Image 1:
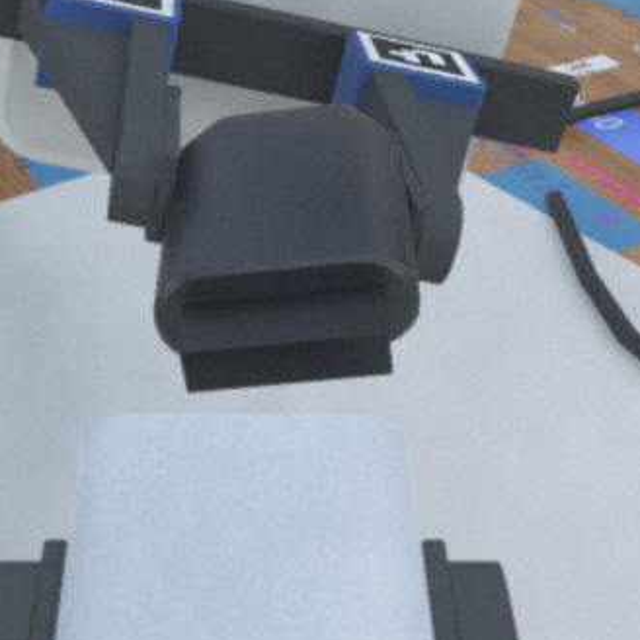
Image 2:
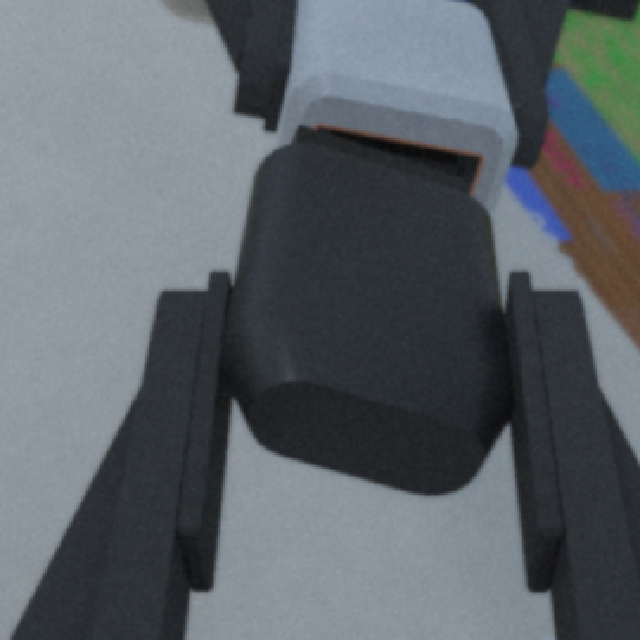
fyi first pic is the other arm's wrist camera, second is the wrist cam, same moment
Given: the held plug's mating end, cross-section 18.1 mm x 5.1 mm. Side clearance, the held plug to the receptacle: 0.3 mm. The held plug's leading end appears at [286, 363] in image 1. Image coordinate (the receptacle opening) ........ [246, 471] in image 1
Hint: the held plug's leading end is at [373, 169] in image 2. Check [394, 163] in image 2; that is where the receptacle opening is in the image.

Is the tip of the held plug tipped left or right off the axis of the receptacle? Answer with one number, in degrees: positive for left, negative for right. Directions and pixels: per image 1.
1.4
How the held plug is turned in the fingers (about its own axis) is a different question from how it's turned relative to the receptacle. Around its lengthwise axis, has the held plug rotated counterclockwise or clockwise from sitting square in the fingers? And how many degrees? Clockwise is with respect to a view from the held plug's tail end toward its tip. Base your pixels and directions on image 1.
Clockwise, 21.1 degrees
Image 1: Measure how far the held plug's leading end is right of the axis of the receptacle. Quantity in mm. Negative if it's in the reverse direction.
3.5
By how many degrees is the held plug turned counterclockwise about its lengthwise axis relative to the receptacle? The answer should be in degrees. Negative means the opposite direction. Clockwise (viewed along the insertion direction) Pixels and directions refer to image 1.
-8.3
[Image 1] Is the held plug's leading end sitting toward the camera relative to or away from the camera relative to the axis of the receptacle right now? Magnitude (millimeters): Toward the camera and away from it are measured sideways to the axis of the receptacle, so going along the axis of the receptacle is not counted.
Toward, 3.7 mm
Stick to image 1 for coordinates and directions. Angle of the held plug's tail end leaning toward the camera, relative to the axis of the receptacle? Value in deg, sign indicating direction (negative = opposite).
-2.8
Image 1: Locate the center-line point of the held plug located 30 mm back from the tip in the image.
[286, 177]
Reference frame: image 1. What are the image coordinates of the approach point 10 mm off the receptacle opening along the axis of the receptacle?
[246, 386]
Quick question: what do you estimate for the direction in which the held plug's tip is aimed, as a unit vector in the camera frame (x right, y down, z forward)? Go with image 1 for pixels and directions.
[-0.03, 0.63, -0.77]
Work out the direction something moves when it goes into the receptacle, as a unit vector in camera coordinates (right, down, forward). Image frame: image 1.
[0.00, 0.67, -0.74]
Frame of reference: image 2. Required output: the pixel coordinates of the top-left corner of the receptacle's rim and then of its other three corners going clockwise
[317, 125], [482, 156], [468, 199], [306, 169]
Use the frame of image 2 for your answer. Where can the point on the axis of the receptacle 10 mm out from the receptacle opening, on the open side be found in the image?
[397, 212]
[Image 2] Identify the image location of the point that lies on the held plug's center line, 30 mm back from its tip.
[368, 375]
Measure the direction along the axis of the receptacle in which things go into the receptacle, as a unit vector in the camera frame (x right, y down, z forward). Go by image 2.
[-0.01, -0.48, 0.88]
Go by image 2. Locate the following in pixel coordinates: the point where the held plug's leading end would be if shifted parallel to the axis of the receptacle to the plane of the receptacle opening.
[372, 128]
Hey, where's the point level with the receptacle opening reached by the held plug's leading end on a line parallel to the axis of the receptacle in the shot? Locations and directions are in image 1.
[288, 439]
